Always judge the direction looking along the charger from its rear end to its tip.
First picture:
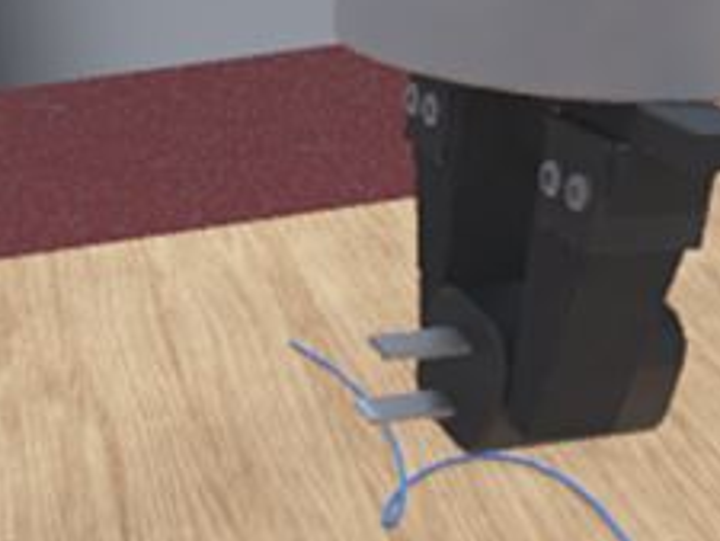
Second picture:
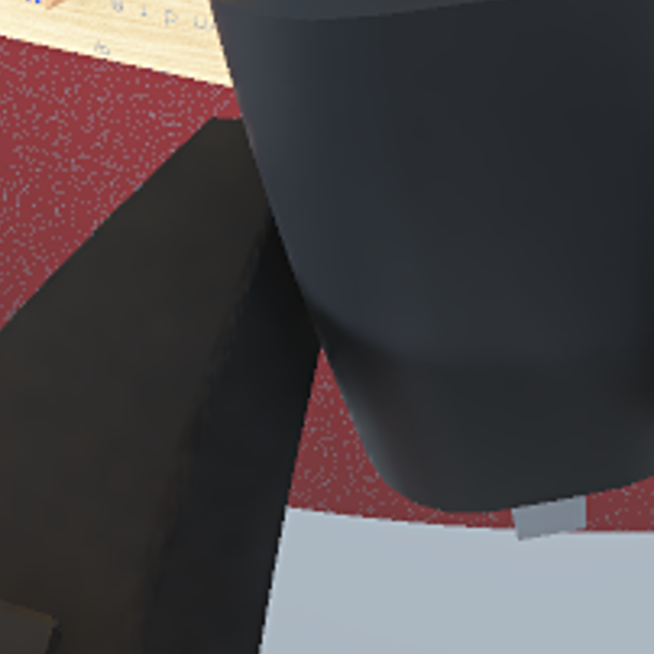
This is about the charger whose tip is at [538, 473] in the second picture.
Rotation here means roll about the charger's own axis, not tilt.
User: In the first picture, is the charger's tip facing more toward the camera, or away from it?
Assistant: Toward

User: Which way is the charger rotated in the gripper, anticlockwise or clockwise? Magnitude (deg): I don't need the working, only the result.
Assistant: Anticlockwise, 10°

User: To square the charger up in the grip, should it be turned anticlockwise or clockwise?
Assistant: Clockwise
